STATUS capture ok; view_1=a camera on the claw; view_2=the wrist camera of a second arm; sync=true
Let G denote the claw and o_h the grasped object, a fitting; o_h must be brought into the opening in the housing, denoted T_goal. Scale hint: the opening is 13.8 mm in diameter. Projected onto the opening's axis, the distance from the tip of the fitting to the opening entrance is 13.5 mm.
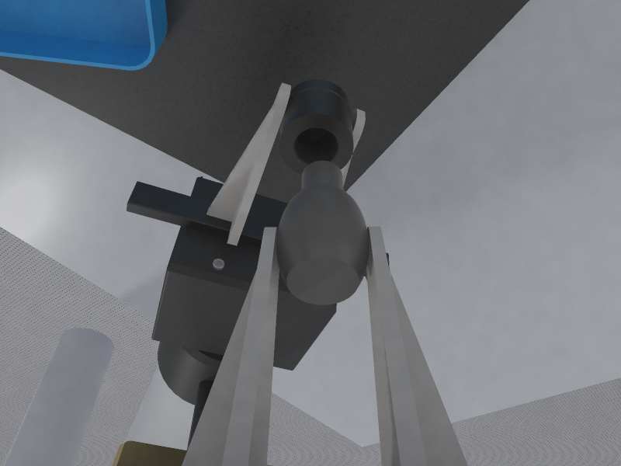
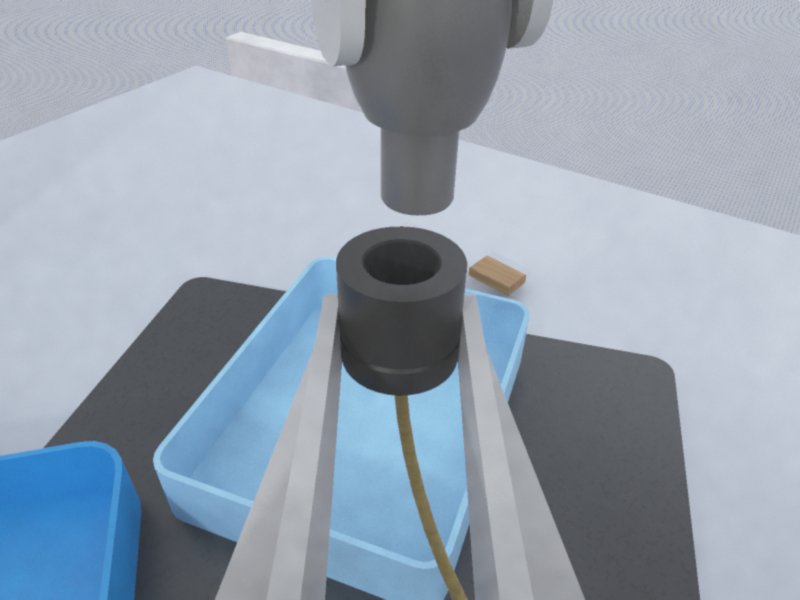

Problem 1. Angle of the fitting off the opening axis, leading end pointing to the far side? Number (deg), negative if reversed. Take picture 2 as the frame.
0
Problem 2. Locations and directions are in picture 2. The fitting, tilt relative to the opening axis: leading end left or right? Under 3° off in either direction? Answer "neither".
neither
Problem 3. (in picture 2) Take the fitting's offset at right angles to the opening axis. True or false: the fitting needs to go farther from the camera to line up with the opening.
True
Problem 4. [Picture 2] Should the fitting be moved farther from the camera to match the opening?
Yes
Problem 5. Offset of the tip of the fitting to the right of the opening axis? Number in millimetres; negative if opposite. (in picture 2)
2.3
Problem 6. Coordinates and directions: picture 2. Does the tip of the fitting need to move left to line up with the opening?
yes
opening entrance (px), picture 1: (316,147)
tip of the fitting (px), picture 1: (322,176)
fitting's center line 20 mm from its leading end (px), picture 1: (322,220)
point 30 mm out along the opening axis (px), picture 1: (315,208)
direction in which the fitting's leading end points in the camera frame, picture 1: [0.01, -0.69, 0.73]
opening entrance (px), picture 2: (401,260)
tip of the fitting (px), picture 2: (417,197)
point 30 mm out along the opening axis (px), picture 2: (405,99)
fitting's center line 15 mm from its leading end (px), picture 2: (420,111)
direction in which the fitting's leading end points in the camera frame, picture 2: [-0.02, 0.78, 0.62]
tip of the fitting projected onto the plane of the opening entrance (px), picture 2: (414,263)
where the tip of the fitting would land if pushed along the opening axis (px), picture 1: (322,151)
